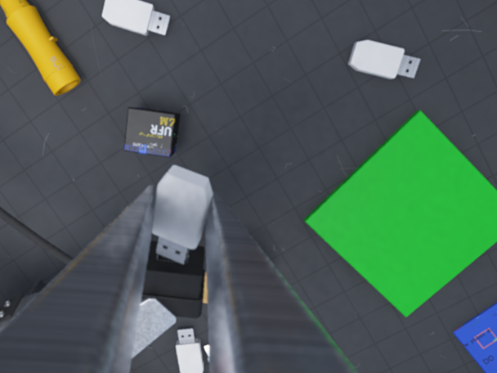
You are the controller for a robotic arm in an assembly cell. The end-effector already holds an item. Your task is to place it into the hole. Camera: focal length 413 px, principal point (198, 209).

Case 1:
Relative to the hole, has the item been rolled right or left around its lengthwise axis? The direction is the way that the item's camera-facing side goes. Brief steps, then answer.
Across its tip, its midline runs from (158, 249) to (185, 260)
Matched to the hole, that would run from (156, 252) to (186, 257)
So it's rolled about 15° left
So: left
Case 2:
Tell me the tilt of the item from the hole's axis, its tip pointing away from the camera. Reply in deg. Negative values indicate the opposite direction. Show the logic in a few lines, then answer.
Tip at (171, 255)
30 mm back along its center line: (183, 201)
If it were straight, that would be at (176, 191)
The difference has a component of 8.1 px closer to the camera
At about 1.55 px/mm, that's 8.1 / 1.55 = 5.2 mm
Its tail end leans asin(5.2 / 30) = 10° that way, so its tip points farther from the camera
So: 10
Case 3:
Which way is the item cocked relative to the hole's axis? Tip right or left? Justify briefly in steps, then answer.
Tip at (171, 255)
30 mm back along its center line: (183, 201)
If it were straight, that would be at (176, 191)
The difference has a component of 7.6 px right
At about 2.85 px/mm, that's 7.6 / 2.85 = 2.7 mm
Its tail end leans asin(2.7 / 30) = 5° that way, so its tip points left
So: left
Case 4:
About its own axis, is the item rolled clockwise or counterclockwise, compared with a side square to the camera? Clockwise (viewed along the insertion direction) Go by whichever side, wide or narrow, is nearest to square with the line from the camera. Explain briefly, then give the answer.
Across its tip, its midline runs from (158, 249) to (185, 260)
Square to the camera, that would run from (156, 252) to (186, 258)
So it's rolled about 14° clockwise
So: clockwise
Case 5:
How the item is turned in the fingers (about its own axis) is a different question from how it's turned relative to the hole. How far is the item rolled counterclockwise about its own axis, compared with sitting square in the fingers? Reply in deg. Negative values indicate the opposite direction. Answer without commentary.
-19
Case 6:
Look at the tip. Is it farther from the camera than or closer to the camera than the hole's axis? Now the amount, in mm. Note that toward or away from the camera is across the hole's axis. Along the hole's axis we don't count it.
5.3 mm closer
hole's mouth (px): (172, 257)
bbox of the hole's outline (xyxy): [157, 252, 187, 262]
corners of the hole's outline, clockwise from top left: (158, 252), (187, 255), (186, 262), (157, 259)
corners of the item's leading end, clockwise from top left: (160, 245), (187, 256), (183, 264), (155, 253)
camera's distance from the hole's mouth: 17.3 cm
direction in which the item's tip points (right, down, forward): [-0.18, 0.70, 0.69]
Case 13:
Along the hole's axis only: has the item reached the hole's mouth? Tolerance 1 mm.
no
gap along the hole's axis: 5.8 mm
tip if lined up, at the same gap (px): (173, 246)
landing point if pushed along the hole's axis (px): (171, 265)
